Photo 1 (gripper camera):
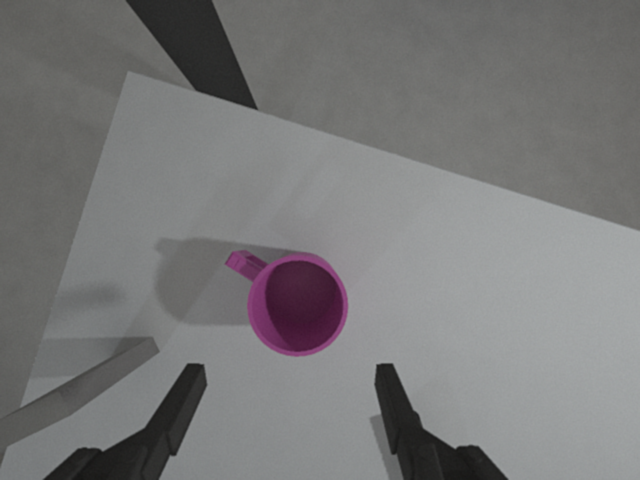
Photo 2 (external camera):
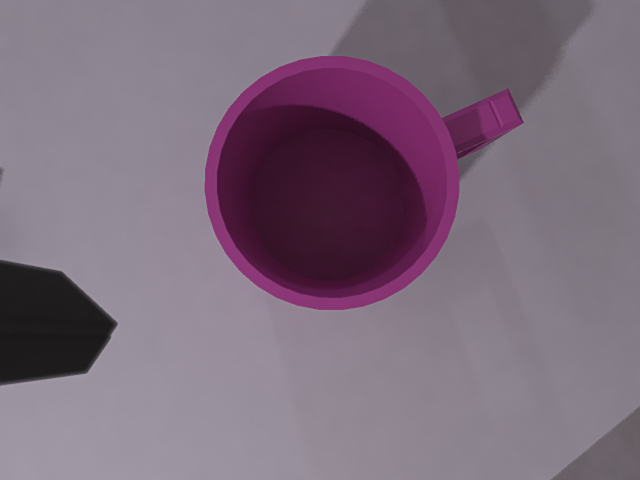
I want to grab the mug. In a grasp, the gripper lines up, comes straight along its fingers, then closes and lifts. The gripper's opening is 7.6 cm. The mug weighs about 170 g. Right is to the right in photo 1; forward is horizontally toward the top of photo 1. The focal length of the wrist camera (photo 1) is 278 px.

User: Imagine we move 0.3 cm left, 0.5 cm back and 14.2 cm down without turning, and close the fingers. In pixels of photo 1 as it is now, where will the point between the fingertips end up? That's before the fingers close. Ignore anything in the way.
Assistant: (300, 309)

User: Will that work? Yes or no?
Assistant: Yes

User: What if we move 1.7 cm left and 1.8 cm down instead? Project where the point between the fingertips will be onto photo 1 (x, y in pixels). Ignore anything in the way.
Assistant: (260, 357)

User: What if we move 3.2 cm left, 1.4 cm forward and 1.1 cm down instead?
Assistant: (228, 335)
